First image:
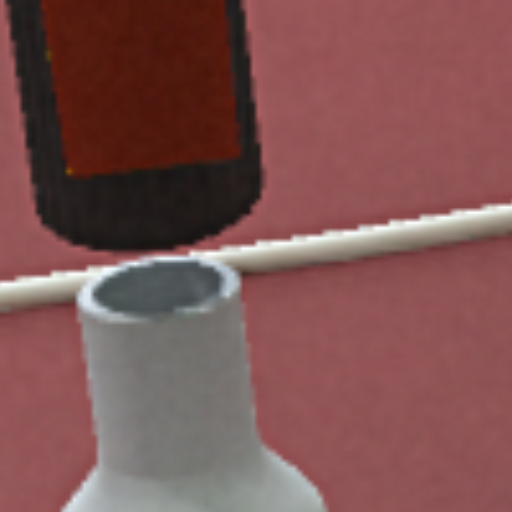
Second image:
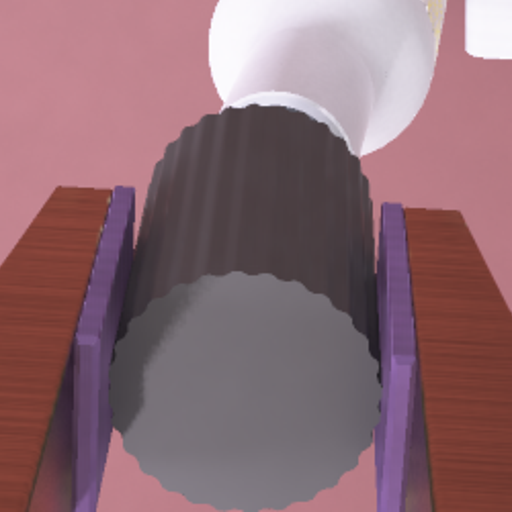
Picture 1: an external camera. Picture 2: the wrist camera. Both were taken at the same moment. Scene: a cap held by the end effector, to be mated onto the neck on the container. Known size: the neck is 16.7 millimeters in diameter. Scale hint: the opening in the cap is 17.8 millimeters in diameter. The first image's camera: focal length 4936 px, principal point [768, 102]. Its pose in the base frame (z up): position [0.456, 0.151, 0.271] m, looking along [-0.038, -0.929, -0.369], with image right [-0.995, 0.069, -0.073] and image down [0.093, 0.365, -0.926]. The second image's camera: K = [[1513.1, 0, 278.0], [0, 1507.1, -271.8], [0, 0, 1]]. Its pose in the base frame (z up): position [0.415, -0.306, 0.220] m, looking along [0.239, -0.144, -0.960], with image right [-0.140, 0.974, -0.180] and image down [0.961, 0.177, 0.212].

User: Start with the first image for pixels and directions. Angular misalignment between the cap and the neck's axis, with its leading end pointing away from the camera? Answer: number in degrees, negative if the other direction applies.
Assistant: +9
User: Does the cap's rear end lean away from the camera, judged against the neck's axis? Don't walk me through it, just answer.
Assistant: No
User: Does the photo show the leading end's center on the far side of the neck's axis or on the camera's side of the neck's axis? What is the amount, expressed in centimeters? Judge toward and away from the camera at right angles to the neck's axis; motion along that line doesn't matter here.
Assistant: Far side, 0.03 cm
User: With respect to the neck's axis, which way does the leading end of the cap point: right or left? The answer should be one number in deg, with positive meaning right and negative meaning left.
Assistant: 0
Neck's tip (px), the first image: [158, 287]
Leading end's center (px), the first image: [150, 193]
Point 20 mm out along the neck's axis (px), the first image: [134, 108]
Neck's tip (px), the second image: [279, 162]
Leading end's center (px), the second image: [259, 206]
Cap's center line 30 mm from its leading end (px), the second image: [244, 393]
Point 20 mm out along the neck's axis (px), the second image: [243, 261]
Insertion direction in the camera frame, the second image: [0.18, -0.21, 0.96]
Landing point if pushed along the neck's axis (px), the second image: [277, 158]
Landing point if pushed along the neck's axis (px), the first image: [161, 285]
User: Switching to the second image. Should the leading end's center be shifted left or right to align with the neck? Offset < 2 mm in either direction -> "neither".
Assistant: neither
